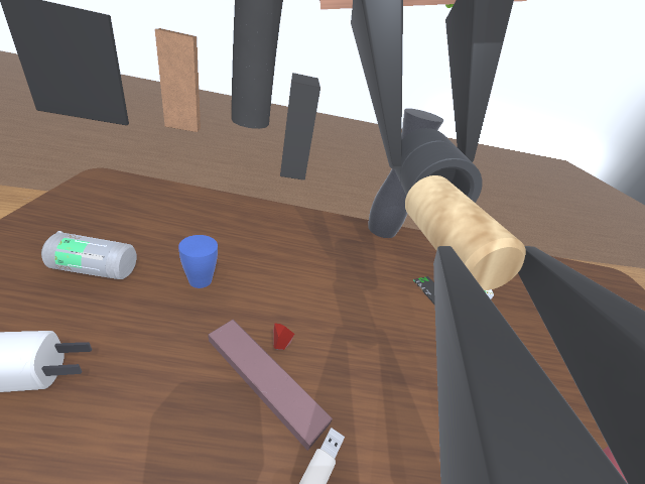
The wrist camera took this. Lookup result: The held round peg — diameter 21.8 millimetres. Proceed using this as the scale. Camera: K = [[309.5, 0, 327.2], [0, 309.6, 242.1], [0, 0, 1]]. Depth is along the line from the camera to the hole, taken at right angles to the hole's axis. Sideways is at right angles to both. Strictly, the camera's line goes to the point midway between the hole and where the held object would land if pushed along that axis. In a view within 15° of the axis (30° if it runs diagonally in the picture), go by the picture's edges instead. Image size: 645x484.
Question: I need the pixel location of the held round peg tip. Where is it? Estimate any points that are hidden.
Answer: [426, 196]

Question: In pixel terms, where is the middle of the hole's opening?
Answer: [445, 192]

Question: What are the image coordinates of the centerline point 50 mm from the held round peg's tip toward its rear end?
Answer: [495, 268]

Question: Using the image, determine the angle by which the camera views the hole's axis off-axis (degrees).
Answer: 34°

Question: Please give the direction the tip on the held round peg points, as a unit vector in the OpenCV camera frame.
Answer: [-0.18, -0.57, 0.80]

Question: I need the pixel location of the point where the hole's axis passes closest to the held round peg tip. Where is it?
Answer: [447, 195]

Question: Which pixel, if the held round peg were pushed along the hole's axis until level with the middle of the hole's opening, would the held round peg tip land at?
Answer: [425, 194]

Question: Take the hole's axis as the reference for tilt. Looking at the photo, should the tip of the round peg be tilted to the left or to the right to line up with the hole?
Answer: To the right.

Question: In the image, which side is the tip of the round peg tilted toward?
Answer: Left
